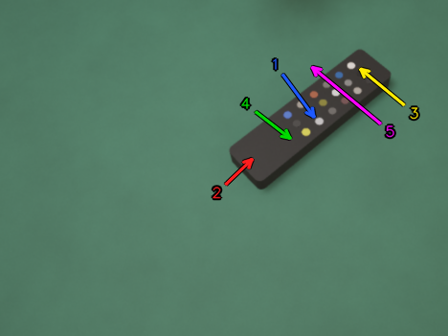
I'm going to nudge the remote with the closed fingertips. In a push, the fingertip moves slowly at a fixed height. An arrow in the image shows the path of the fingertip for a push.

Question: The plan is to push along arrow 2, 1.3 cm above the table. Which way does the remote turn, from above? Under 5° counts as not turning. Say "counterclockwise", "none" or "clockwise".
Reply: none
